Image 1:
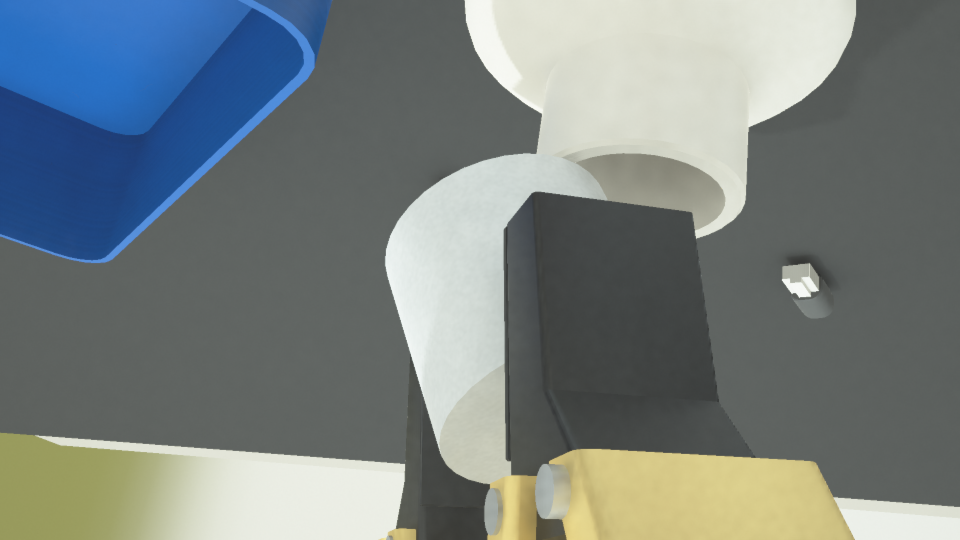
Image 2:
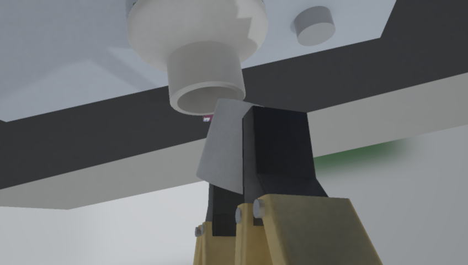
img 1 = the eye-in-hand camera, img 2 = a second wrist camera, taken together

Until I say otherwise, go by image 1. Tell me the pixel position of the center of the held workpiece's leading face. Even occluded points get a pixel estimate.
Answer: (497, 240)
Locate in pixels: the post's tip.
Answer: (636, 199)
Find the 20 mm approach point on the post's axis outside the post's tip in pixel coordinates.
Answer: (625, 323)
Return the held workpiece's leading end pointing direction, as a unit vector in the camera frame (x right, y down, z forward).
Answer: [-0.28, -0.73, 0.63]
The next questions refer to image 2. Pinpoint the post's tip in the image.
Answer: (208, 101)
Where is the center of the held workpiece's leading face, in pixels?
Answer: (259, 110)
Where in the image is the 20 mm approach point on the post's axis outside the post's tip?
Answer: (214, 147)
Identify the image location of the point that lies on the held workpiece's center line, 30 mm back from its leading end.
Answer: (238, 183)
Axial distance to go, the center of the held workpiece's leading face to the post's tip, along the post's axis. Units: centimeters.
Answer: 0.9 cm
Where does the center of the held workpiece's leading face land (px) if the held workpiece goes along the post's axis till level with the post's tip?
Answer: (255, 91)
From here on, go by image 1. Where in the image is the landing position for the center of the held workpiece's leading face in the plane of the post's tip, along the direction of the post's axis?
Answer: (505, 190)
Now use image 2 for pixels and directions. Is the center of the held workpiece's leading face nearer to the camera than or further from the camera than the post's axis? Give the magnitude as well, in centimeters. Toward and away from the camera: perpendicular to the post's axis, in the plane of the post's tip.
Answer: nearer, 0.2 cm
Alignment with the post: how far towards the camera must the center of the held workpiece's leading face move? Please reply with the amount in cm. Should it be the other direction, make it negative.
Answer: -0.2
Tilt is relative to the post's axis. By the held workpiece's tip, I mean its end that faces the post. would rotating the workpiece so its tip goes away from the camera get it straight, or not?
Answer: yes
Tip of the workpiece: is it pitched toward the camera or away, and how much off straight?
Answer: Toward, 16°
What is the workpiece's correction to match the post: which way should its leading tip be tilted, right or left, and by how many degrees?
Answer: Left, 25 degrees
